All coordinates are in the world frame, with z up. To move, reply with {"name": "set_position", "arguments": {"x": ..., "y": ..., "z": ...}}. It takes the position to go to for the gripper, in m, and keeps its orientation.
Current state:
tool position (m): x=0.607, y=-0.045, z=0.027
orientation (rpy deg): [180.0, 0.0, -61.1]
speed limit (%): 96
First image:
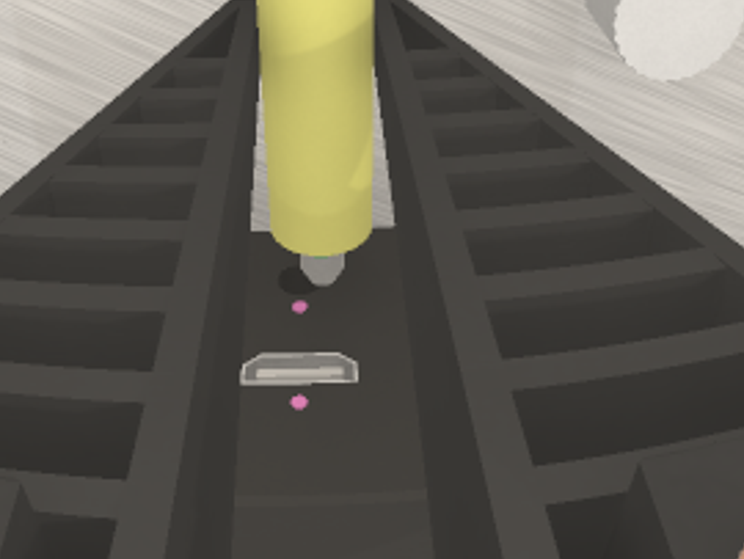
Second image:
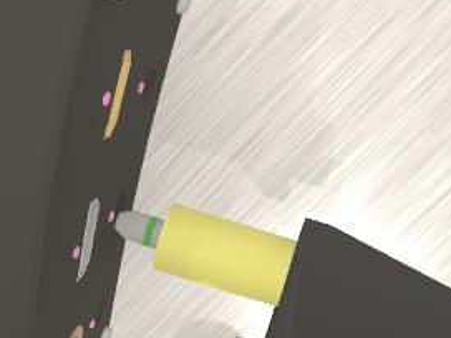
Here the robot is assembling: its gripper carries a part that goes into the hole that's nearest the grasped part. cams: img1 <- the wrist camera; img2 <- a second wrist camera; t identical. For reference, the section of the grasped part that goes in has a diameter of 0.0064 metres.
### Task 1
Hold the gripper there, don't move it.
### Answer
{"name": "set_position", "arguments": {"x": 0.607, "y": -0.045, "z": 0.027}}
